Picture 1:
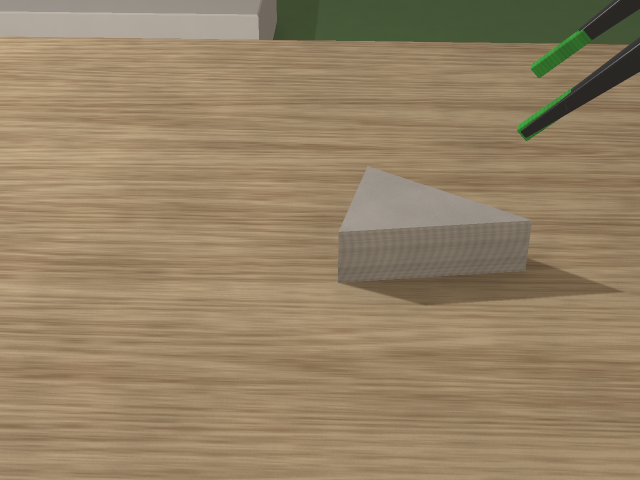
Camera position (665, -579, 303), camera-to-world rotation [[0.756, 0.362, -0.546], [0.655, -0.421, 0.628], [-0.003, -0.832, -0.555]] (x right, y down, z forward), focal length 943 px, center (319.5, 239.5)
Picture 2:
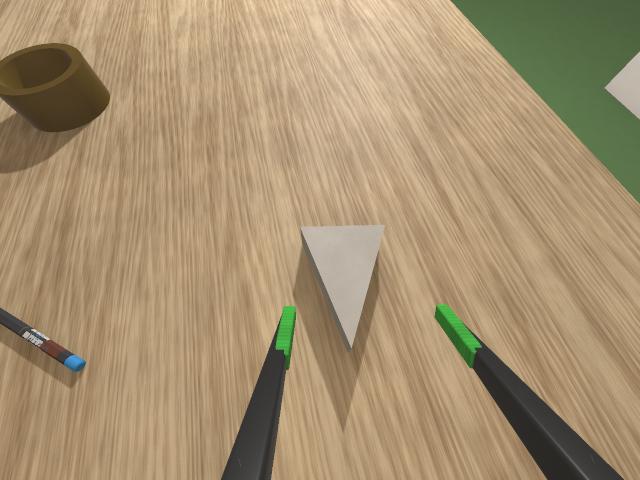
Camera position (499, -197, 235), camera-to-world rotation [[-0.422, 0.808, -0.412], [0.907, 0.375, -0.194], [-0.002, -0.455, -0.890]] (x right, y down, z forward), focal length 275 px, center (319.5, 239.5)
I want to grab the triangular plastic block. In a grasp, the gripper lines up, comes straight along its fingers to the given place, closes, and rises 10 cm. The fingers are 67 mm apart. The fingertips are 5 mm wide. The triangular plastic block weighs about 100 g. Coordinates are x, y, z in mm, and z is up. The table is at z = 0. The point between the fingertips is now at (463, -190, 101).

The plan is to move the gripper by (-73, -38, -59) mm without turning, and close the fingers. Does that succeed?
No.
